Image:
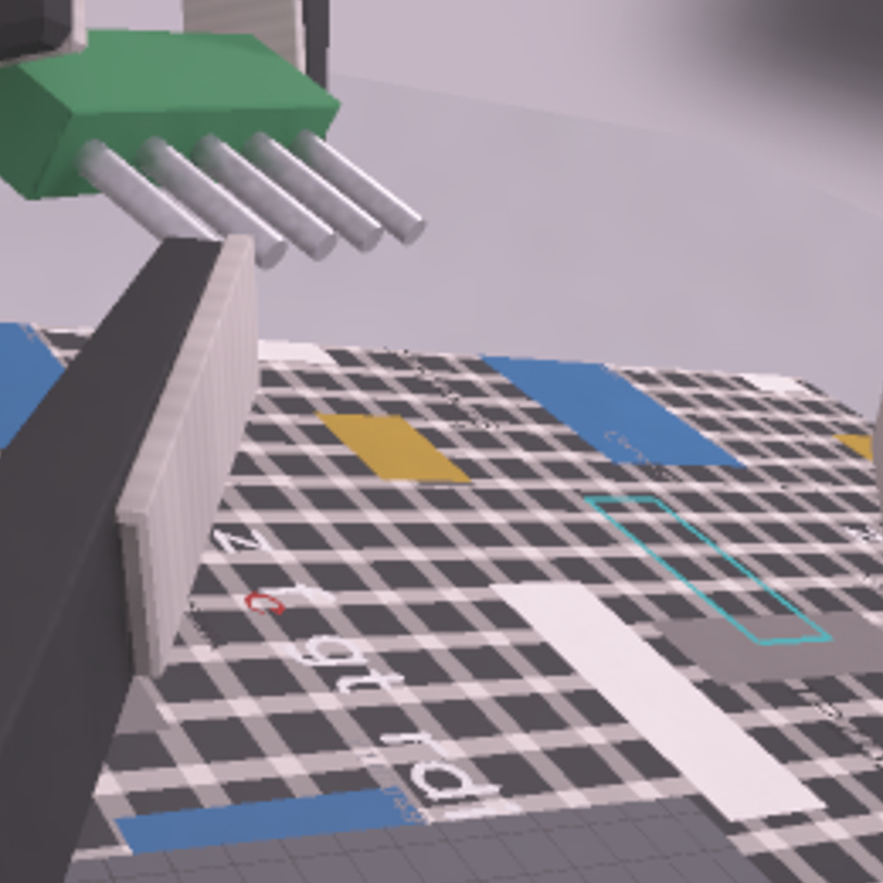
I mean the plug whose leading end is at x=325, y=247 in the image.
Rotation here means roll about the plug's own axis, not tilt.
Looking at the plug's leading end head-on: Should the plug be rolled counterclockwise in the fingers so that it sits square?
No
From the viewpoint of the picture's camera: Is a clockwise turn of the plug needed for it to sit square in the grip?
Yes
